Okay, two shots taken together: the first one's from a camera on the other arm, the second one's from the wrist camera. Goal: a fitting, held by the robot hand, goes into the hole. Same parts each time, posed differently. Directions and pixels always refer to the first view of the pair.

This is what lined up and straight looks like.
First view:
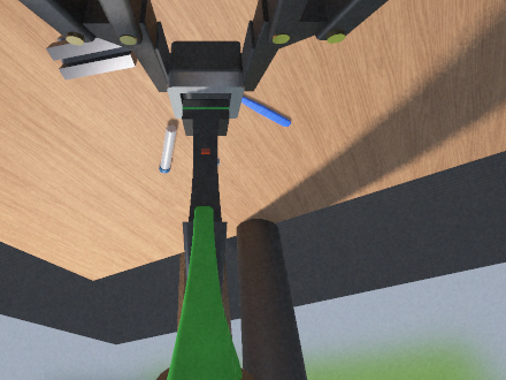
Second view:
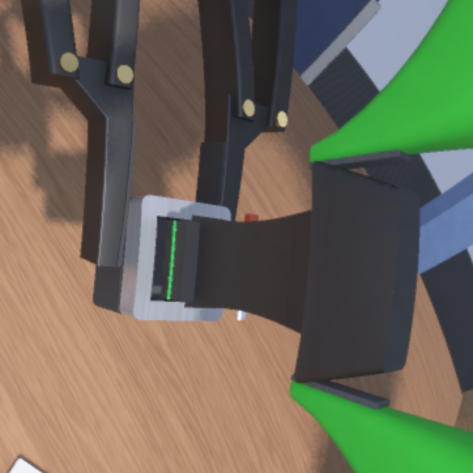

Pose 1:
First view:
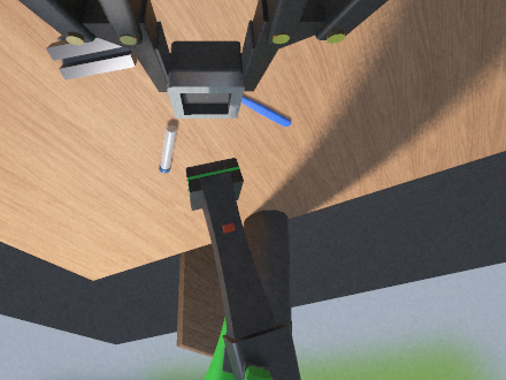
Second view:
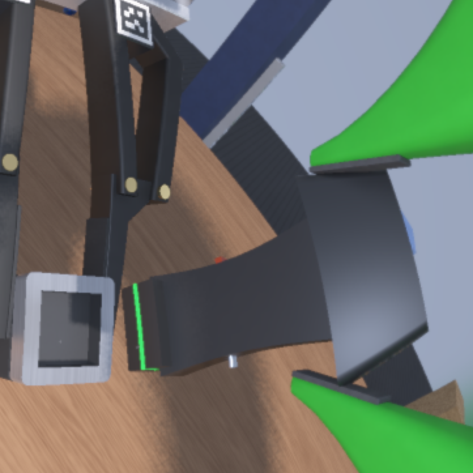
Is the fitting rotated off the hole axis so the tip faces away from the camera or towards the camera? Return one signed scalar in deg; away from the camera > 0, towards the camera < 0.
13

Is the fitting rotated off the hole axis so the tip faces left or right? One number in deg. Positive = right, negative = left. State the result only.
-13

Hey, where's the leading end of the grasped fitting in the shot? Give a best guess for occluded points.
(210, 173)

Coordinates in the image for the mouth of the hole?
(205, 104)

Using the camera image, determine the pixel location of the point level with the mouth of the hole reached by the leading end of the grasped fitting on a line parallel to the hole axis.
(209, 104)

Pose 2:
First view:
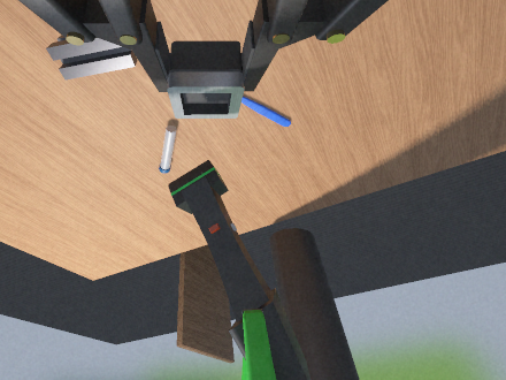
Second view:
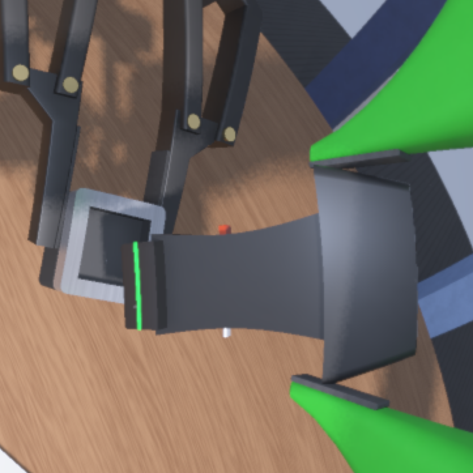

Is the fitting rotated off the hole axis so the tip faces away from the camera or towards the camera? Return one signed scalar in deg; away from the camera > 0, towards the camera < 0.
12

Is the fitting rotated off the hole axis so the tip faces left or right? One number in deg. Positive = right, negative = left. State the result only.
-27

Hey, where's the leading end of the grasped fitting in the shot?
(194, 177)

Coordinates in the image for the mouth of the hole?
(205, 104)

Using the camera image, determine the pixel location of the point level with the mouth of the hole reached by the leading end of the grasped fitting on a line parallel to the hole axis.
(196, 113)

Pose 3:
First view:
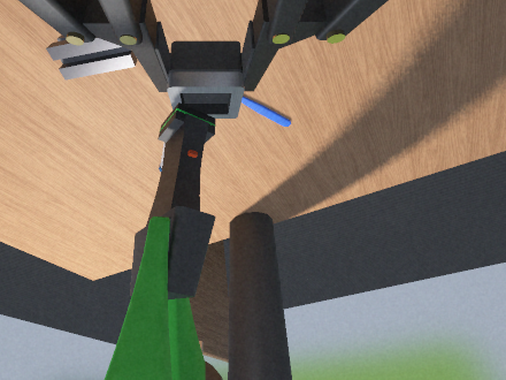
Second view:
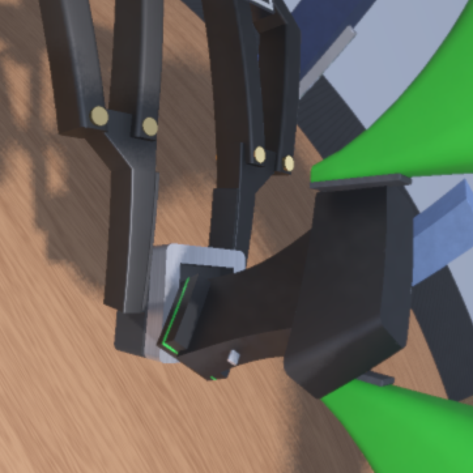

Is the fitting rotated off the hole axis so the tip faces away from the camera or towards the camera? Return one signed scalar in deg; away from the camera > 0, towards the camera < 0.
15

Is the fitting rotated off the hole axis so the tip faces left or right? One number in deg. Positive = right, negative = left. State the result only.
5

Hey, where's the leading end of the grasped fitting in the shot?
(188, 120)

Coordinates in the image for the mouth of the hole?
(205, 104)

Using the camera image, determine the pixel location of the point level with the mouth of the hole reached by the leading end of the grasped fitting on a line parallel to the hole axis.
(188, 111)

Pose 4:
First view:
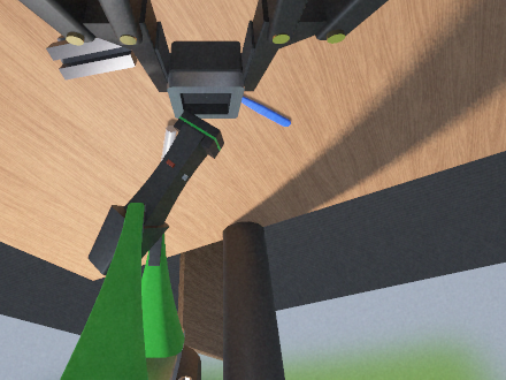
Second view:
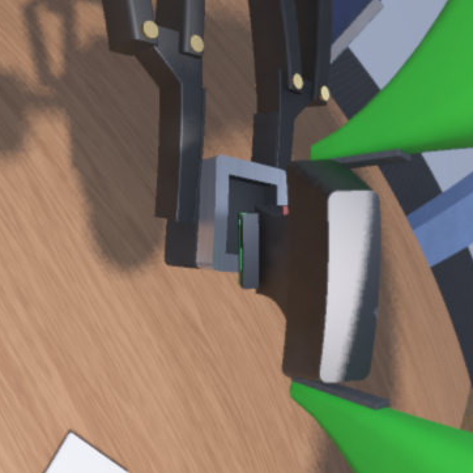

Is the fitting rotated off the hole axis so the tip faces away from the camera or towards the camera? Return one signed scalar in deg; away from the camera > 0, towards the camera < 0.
-9

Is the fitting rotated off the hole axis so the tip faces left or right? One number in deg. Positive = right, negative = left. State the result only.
34

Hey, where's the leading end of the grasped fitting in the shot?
(206, 126)

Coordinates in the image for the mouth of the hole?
(205, 104)

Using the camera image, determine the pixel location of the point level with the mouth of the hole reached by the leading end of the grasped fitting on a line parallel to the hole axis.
(206, 112)
